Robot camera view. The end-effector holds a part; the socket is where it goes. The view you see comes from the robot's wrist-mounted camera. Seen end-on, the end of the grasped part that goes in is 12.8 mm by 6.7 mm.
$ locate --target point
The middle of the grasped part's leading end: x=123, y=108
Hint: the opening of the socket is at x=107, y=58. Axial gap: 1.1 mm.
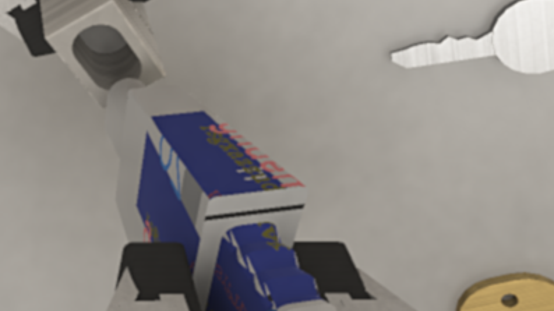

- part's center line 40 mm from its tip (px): x=223, y=275
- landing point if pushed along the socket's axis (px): x=122, y=104
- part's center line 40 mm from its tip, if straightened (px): x=169, y=300
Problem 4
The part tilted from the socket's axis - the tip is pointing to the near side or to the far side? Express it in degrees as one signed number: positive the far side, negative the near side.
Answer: +3
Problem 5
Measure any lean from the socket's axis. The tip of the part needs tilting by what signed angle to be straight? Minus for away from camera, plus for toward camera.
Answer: +3°
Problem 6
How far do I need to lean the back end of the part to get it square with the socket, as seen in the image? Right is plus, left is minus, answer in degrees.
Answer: -11°
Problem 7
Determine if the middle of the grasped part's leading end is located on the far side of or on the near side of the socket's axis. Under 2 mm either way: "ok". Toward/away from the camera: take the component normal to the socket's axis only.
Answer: far side
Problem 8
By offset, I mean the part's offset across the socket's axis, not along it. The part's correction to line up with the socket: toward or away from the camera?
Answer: Toward
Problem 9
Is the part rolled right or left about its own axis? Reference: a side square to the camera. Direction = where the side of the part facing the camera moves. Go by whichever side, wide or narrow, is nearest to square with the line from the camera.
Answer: right
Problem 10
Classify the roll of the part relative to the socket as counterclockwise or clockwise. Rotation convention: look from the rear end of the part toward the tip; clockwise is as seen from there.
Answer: clockwise
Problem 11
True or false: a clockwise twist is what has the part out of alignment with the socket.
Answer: True
